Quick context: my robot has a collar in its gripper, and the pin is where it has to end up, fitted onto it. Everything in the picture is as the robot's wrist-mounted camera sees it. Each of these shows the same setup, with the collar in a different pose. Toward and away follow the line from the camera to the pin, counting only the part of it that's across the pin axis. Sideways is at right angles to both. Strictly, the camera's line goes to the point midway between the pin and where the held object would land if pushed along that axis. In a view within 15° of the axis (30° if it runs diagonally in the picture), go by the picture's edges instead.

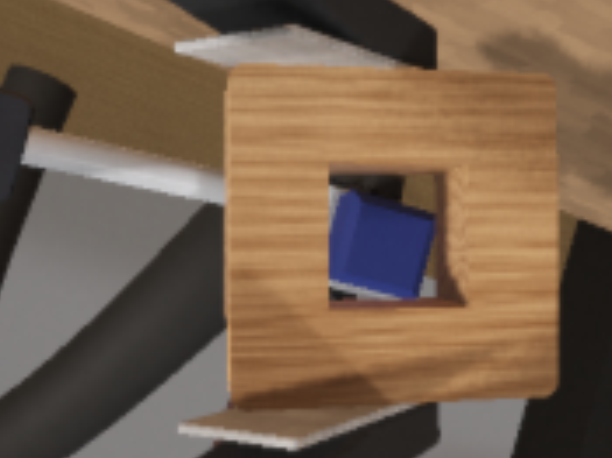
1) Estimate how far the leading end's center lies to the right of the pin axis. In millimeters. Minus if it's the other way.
-7.7

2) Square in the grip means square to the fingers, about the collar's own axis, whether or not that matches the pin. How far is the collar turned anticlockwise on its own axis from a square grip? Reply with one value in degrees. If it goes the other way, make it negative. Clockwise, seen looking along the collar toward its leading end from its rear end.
0

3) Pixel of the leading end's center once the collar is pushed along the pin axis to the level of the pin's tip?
[349, 236]

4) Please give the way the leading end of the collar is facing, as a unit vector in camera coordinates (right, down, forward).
[-0.22, 0.00, 0.98]

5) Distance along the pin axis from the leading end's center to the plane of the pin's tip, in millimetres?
Can't tell exactly when looking along the axis: roughly 13 to 32 mm. A side view would help.

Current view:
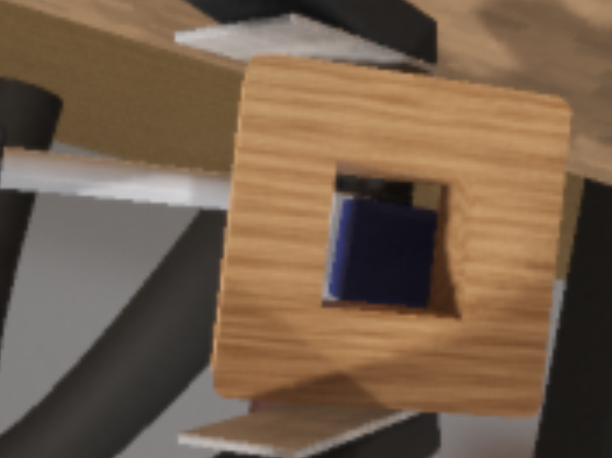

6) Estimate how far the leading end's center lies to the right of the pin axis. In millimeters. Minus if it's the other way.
-5.9

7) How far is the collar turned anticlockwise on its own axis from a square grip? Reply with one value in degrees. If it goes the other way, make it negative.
-7

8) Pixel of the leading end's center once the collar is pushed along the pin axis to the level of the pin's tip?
[370, 240]

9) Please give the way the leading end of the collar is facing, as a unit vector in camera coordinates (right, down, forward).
[-0.22, 0.00, 0.98]

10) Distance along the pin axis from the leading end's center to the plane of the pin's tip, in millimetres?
Can't tell exactly when looking along the axis: roughly 0 to 9 mm. A side view would help.

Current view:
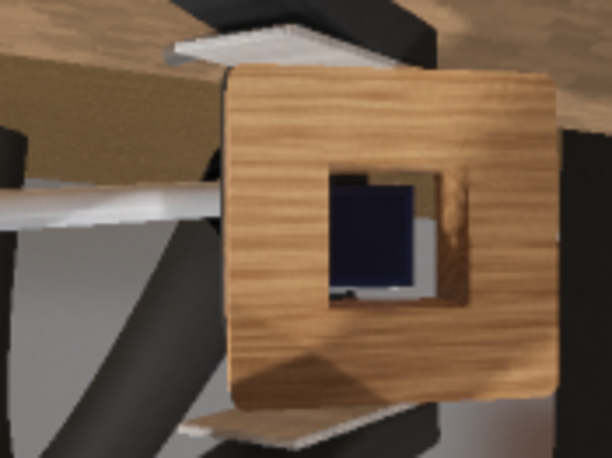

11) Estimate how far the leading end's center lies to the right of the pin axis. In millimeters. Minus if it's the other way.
0.0

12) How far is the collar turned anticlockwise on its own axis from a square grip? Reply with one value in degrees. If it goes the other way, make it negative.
0

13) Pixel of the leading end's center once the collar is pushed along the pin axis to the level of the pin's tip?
[366, 236]

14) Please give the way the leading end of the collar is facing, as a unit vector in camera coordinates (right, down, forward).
[-0.22, 0.00, 0.98]

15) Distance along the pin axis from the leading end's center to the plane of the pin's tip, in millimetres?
Can't tell exactly when looking along the axis: roughly 0 to 13 mm. A side view would help.

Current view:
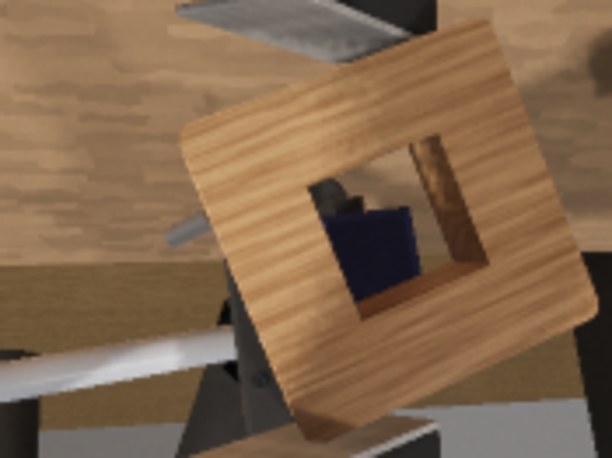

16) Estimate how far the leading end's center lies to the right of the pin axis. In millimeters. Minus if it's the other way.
-1.5

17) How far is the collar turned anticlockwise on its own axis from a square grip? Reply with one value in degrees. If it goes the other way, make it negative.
22

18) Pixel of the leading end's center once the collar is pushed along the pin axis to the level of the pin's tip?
[363, 245]

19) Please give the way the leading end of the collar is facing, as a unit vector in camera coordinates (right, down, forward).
[-0.22, 0.00, 0.98]

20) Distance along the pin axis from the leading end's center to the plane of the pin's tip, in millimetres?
12.3 mm

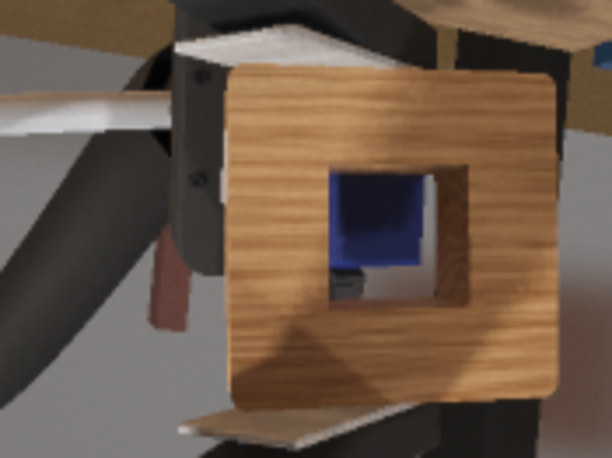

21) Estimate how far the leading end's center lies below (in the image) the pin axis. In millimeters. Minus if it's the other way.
3.1

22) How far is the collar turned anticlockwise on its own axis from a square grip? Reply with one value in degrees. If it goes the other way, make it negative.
0

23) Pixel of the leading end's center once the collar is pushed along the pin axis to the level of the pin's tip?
[347, 223]

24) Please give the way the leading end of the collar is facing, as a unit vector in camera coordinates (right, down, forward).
[-0.22, 0.00, 0.98]

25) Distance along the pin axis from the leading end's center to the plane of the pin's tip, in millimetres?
15.4 mm
